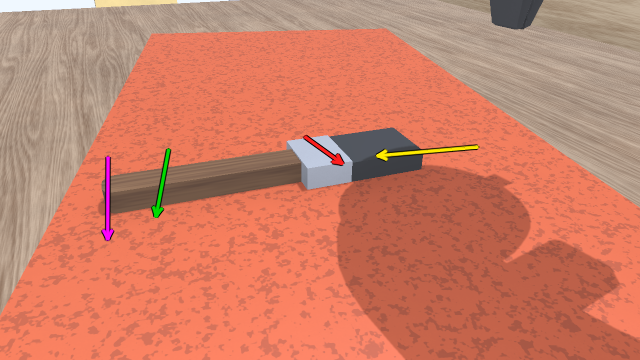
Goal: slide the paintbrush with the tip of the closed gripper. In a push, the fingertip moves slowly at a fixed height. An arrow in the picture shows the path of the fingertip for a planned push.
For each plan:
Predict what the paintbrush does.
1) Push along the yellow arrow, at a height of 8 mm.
It slides along with almost no turn.
